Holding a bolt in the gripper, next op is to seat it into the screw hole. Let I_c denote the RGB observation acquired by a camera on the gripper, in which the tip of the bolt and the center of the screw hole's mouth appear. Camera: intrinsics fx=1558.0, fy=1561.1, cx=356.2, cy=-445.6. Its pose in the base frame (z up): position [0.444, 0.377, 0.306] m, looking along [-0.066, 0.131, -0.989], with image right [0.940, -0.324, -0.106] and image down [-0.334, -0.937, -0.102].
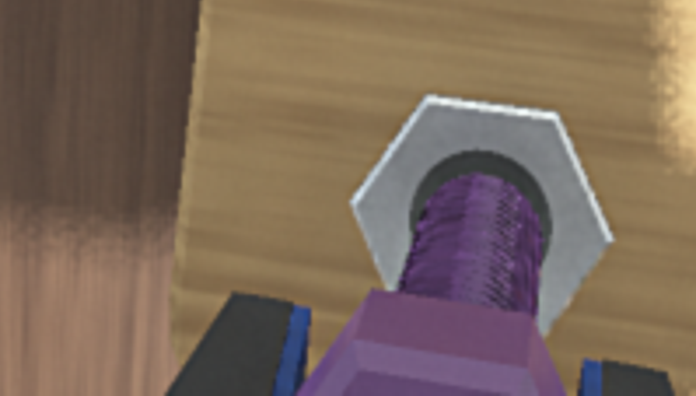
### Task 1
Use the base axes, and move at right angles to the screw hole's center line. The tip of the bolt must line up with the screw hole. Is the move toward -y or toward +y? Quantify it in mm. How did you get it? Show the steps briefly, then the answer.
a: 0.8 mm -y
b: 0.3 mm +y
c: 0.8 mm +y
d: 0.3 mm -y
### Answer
Move to the right ≈ 0.0 mm, along [0.91, -0.41, 0.00]
Move away from the viewer ≈ -0.9 mm, along [-0.41, -0.91, 0.00]
y: 0.0 × -0.41 + -0.9 × -0.91 = 0.8 mm
Answer: c
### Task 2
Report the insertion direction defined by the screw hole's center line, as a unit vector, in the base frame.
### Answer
[0.00, 0.00, -1.00]
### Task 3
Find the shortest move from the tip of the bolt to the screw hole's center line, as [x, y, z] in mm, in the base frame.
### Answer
[0.3, 0.8, 0.0]
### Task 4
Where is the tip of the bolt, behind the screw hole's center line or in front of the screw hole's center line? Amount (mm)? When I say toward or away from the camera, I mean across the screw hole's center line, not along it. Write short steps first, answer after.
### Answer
Tip at (479, 236), screw hole at (480, 223)
Gap along the axis ≈ 0.3 mm
Pushed straight in, it lands at (479, 235)
Its miss has a component of 11.9 px away from the viewer
Scale that way ≈ 13.23 px/mm
Offset = 11.9 / 13.23 = 0.9 mm
Answer: behind, 0.9 mm
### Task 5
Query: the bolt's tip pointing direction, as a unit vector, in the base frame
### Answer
[0.03, -0.02, -1.00]
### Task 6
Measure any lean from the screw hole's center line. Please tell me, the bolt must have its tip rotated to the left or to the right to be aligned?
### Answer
To the left.
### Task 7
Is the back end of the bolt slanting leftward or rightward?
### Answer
It slants leftward.
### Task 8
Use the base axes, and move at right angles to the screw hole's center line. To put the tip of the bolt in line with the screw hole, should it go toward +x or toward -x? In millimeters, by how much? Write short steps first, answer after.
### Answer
Move to the right ≈ 0.0 mm, along [0.91, -0.41, 0.00]
Move away from the viewer ≈ -0.9 mm, along [-0.41, -0.91, 0.00]
x: 0.0 × 0.91 + -0.9 × -0.41 = 0.4 mm
Answer: +x, 0.4 mm
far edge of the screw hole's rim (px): (474, 297)
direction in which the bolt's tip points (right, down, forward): [0.14, 0.11, 0.98]
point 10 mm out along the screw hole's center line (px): (476, 268)
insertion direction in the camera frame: [0.11, 0.10, 0.99]
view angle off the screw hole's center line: 17°
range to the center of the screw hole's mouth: 13.3 cm
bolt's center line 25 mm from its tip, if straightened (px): (468, 369)
